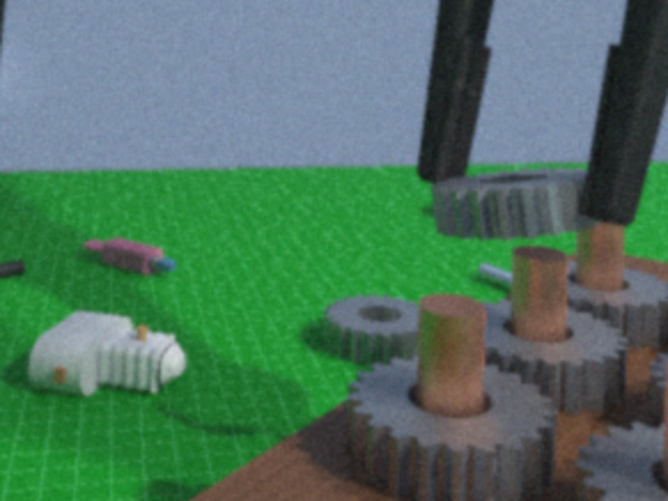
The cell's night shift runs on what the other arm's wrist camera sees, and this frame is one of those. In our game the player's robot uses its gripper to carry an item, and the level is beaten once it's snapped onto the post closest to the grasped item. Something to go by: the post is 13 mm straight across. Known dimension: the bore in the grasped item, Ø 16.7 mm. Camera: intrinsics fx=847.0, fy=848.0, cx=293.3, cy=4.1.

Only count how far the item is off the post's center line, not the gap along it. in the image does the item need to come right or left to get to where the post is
right
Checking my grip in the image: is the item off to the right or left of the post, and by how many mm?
Left, 5.1 mm
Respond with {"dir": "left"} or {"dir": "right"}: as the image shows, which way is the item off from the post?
{"dir": "left"}
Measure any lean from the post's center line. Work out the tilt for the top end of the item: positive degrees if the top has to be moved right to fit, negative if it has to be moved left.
+9°
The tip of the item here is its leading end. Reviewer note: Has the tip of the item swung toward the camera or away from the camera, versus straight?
The tip has swung 4° toward the camera.
